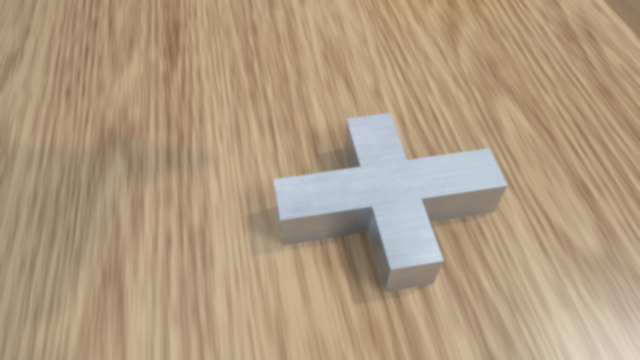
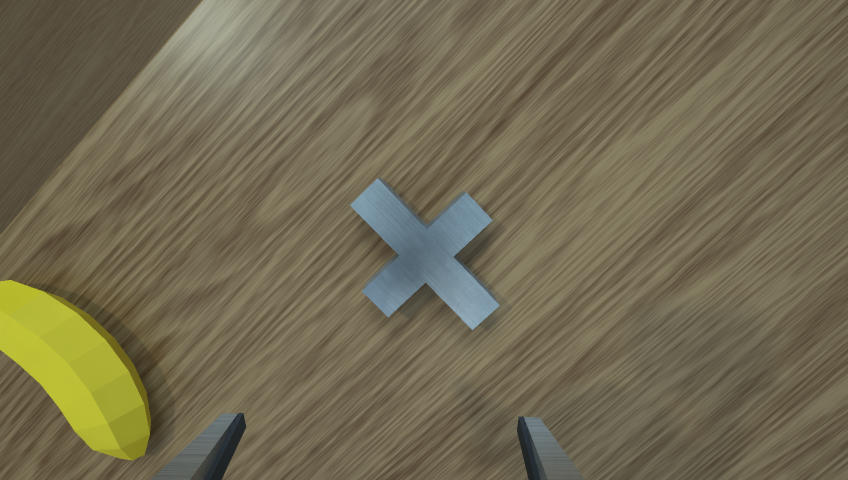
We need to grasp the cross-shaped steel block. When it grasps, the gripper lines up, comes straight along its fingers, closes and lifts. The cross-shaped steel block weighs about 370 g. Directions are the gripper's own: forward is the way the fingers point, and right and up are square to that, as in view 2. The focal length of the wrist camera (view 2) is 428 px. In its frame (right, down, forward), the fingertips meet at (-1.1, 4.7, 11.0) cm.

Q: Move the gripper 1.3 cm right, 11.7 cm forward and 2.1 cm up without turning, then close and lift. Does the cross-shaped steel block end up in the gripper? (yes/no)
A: no

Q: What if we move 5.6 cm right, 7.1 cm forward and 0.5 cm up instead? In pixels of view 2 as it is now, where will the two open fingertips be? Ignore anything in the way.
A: (448, 273) and (621, 275)

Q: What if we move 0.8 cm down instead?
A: (249, 441) and (514, 444)

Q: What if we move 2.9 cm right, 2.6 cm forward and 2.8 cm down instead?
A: (374, 419) and (580, 422)
